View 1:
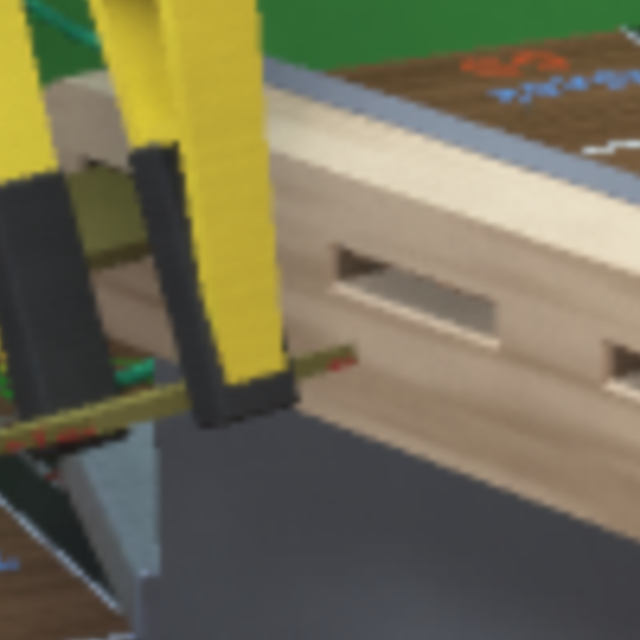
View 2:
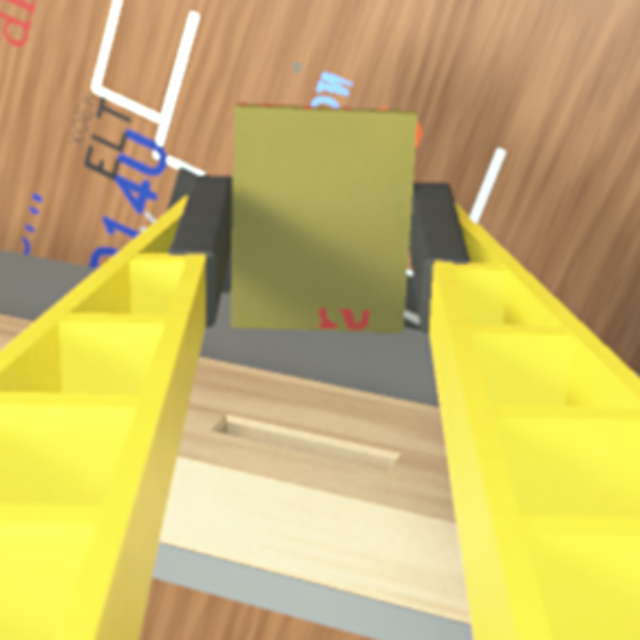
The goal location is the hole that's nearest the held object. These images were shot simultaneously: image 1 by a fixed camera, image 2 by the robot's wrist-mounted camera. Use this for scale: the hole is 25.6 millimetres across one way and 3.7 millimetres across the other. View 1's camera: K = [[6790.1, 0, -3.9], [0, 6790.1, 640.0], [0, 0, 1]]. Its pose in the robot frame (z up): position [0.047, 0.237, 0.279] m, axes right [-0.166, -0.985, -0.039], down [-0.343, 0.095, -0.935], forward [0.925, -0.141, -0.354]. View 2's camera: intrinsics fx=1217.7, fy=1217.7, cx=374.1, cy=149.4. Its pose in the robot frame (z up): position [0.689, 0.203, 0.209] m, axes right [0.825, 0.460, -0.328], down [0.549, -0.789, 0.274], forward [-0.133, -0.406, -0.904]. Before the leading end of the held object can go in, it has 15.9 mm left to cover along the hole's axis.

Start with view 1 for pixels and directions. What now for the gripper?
Roll the held object 21° clockwise, as seen from its rear end. Shift the held object 3.7 mm up in the image and 1.4 mm toward the camera. Then push it straight in.
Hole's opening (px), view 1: (411, 295)
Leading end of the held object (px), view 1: (288, 367)
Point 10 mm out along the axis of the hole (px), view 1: (333, 316)
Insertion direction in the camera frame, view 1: [0.81, -0.24, 0.54]
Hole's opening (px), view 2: (304, 442)
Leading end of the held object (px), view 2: (317, 328)
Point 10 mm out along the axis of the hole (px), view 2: (306, 378)
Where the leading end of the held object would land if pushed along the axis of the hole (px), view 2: (313, 428)
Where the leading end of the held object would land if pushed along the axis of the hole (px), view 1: (412, 333)
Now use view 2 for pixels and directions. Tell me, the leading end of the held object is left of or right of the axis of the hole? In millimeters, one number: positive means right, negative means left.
1.3
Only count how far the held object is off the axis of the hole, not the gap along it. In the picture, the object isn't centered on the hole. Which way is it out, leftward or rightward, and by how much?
Rightward, 1.3 mm
